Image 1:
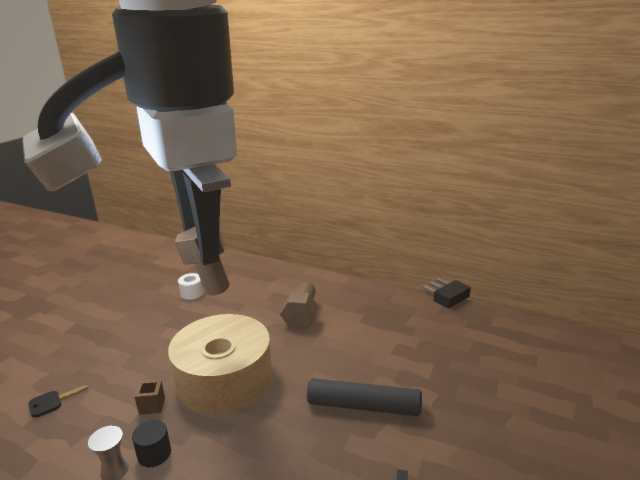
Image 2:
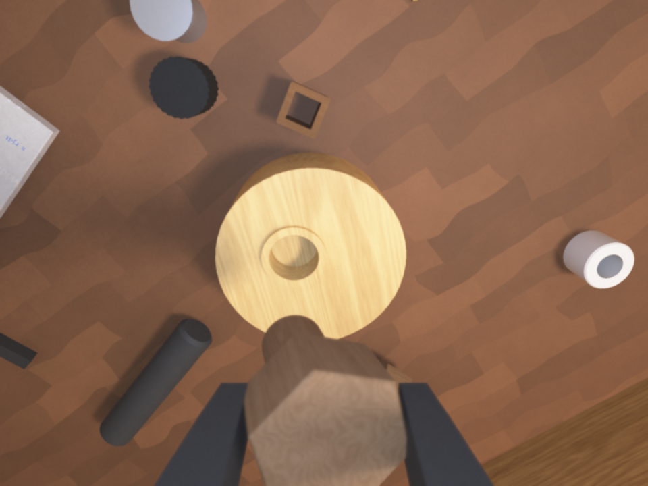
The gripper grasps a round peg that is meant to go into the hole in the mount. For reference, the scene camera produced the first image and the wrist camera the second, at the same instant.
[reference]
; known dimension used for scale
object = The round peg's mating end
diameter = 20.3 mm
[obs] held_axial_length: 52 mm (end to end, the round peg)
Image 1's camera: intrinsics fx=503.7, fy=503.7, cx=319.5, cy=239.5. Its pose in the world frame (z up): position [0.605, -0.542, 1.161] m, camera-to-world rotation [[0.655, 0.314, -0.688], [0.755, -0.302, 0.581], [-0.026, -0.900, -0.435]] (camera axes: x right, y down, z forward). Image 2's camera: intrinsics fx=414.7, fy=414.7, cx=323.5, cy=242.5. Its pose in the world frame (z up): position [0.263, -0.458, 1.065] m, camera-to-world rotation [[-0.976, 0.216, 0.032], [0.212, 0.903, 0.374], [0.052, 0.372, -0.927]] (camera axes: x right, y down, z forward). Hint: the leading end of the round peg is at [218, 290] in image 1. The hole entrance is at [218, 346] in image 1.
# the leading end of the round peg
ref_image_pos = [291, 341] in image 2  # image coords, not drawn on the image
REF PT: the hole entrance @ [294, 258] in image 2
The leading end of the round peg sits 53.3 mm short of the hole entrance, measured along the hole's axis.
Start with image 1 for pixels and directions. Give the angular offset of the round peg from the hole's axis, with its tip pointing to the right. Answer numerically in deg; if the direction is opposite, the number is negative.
12.1

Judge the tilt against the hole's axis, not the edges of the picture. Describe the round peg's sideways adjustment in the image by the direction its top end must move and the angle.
Right, 12.1°

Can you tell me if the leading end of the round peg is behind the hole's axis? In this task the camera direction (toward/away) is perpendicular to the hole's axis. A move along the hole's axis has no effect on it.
Yes

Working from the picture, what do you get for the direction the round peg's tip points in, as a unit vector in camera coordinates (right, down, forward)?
[0.27, 0.90, 0.33]

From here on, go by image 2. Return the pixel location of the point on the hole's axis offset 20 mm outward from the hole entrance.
[293, 278]

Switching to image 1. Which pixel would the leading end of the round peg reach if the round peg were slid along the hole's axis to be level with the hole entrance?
[225, 344]

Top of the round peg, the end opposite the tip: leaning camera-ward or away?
Away

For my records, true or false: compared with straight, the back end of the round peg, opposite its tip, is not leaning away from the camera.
False

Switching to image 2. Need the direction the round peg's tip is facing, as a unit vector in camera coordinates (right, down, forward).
[-0.25, -0.20, 0.95]

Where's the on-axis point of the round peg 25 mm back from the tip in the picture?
[307, 380]

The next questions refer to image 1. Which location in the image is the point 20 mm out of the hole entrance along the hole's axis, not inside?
[215, 326]

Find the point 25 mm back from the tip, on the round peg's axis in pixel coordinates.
[207, 263]

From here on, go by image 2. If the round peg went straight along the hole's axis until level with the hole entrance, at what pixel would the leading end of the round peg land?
[294, 271]
